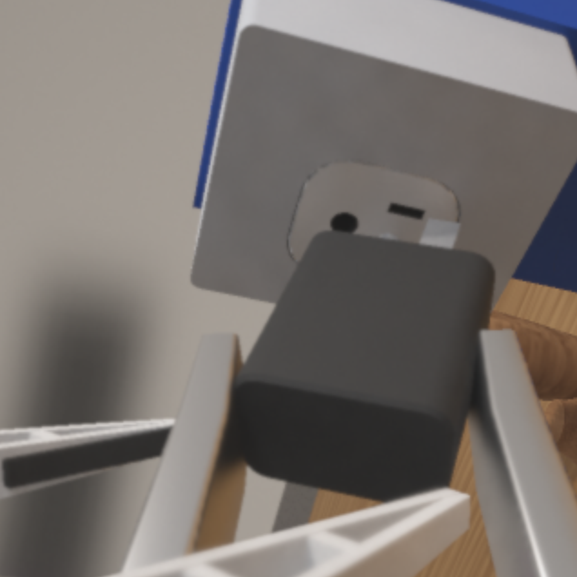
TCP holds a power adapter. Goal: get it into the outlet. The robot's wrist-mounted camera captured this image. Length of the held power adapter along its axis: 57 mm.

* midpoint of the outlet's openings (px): (372, 230)
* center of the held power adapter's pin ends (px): (417, 246)
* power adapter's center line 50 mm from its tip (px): (352, 415)
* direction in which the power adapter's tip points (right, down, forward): [0.27, -0.67, 0.69]
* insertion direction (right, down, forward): [-0.01, -0.75, 0.66]
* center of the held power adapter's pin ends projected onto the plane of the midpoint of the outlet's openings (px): (416, 238)
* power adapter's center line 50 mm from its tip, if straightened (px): (435, 440)
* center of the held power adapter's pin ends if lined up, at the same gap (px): (372, 237)

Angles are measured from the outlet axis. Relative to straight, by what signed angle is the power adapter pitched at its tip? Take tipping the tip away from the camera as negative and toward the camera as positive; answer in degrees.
-6.3°

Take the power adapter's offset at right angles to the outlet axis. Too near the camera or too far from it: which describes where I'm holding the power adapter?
Too far from it.

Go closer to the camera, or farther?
Closer.

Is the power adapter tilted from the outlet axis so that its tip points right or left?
right

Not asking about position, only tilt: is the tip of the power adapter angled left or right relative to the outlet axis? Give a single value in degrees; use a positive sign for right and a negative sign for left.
15.5

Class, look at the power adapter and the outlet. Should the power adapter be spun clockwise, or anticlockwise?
clockwise

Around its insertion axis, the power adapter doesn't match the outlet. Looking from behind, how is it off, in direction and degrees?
Counter-clockwise by 17.0°
